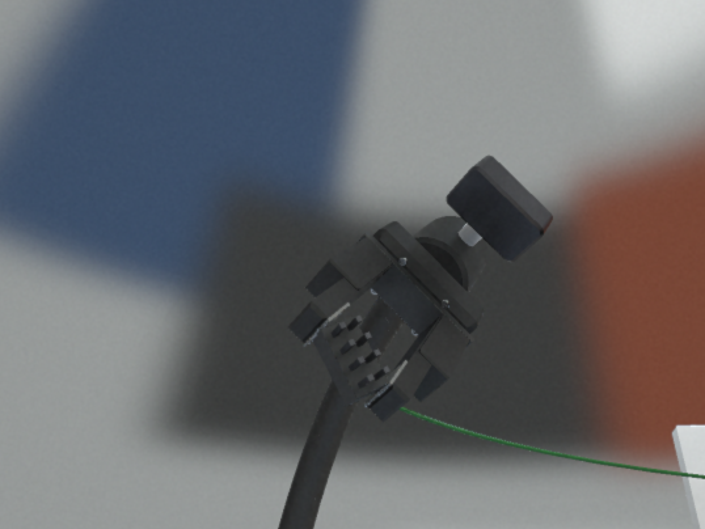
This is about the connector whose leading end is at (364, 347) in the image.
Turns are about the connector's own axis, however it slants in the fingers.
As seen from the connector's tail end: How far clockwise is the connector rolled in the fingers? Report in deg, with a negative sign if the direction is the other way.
-19
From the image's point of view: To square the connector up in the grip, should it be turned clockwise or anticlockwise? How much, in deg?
Anticlockwise, 19°
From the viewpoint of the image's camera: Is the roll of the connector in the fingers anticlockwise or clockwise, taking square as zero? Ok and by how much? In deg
Clockwise, 19°
